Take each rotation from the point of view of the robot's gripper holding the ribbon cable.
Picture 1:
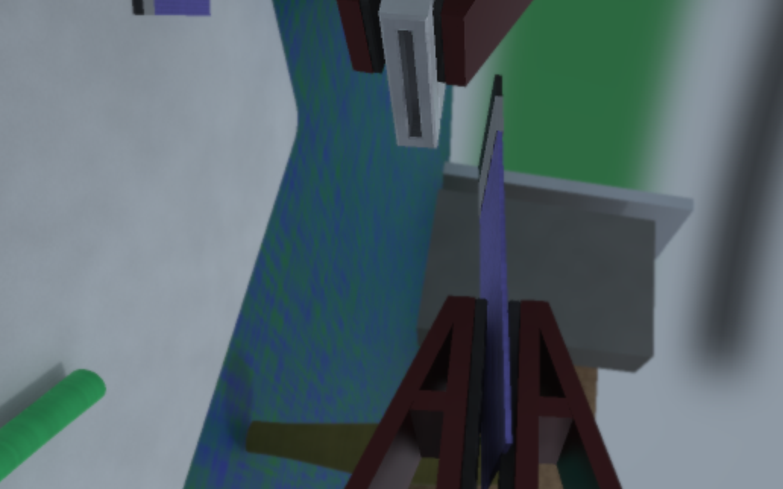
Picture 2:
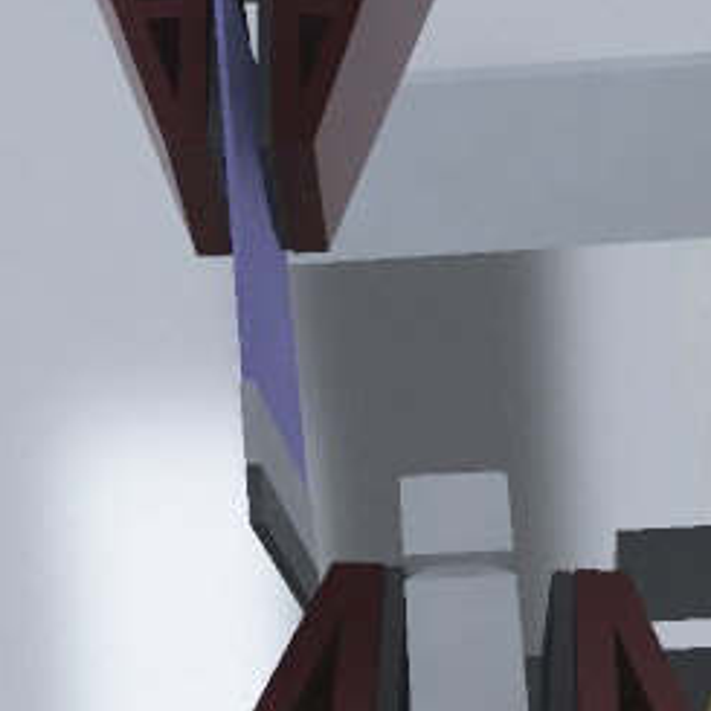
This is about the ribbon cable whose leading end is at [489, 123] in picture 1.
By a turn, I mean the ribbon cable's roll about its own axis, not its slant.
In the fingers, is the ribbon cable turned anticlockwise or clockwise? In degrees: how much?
7° clockwise
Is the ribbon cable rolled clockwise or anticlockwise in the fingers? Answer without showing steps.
clockwise
